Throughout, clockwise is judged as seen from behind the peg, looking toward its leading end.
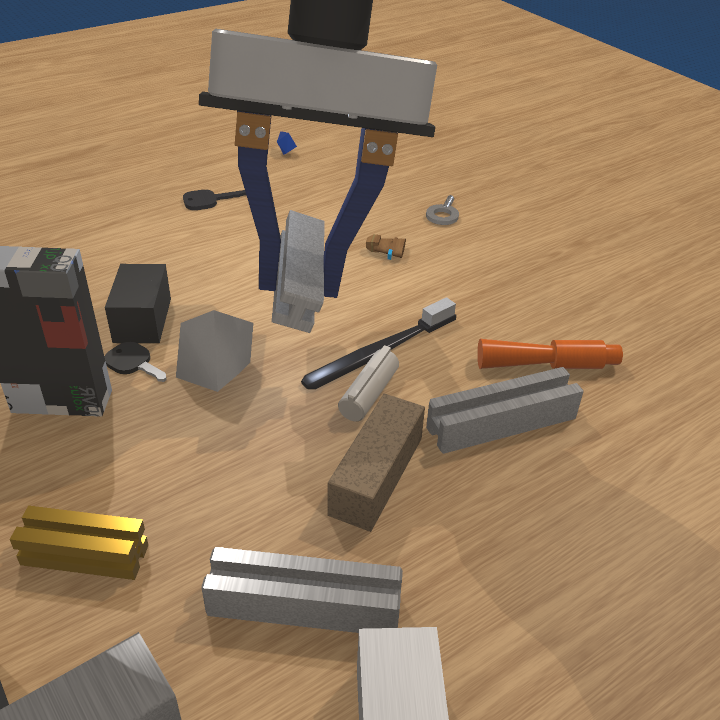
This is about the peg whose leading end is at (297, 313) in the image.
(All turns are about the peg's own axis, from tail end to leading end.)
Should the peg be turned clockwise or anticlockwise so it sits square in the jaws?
clockwise

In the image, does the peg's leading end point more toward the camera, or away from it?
toward
